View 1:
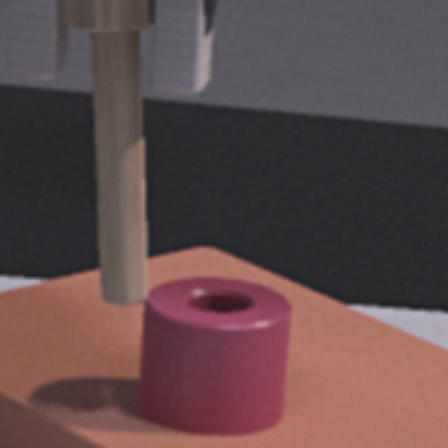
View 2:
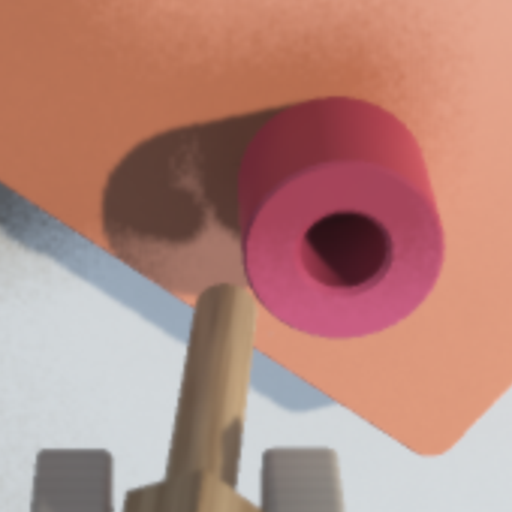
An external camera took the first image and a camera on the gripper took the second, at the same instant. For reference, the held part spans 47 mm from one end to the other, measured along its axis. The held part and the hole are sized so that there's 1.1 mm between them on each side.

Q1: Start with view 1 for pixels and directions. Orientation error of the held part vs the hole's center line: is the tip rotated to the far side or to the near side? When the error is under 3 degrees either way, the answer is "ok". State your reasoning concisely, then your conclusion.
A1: Tip at (124, 301)
30 mm back along its center line: (116, 76)
If it were straight, that would be at (137, 78)
The difference has a component of 2.0 px to the far side
At about 2.18 px/mm, that's 2.0 / 2.18 = 0.9 mm
Its tail end leans asin(0.9 / 30) = 2° that way, so its tip points to the near side
Answer: ok
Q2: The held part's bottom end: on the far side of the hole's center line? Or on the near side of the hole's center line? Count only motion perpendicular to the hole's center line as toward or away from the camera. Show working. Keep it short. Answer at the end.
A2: View 1: tip at (124, 301), hole at (218, 300)
View 2: tip at (226, 307), hole at (343, 253)
Let g be the gap along the axis, d the offset away from view 1's camera, and s the offset to the right in view 1
s ≈ -12.1 mm
In view 1 it looks -0.8 mm out along the axis: 0.94 g + 0.34 d + 0.01 s = -0.8
In view 2 it looks 3.4 mm out along the axis: 0.48 g - 0.88 d - 0.03 s = 3.4
Solving: g = 0.4 mm, d = -3.2 mm
Answer: near side
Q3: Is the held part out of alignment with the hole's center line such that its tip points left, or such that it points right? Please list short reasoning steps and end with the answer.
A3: Tip at (124, 301)
30 mm back along its center line: (116, 76)
If it were straight, that would be at (137, 78)
The difference has a component of 21.0 px left
At about 7.91 px/mm, that's 21.0 / 7.91 = 2.7 mm
Its tail end leans asin(2.7 / 30) = 5° that way, so its tip points right
Answer: right
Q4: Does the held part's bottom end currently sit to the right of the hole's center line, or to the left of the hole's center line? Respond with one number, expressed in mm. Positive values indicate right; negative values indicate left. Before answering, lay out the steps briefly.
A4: Tip at (124, 301), hole at (218, 300)
Gap along the axis ≈ 0.4 mm
Pushed straight in, it lands at (124, 303)
Its miss has a component of 93.1 px left
Scale that way ≈ 7.69 px/mm
Offset = 93.1 / 7.69 = 12.1 mm
Answer: -12.1
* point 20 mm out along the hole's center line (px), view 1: (228, 154)
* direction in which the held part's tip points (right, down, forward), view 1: [0.06, 0.94, 0.35]
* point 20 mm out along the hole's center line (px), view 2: (361, 363)
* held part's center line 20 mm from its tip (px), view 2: (209, 418)
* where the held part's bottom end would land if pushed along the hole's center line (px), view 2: (226, 305)
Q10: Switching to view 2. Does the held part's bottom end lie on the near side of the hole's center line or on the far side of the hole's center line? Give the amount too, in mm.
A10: 4.5 mm to the far side
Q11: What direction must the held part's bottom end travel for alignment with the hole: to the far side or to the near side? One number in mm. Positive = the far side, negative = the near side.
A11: -4.5
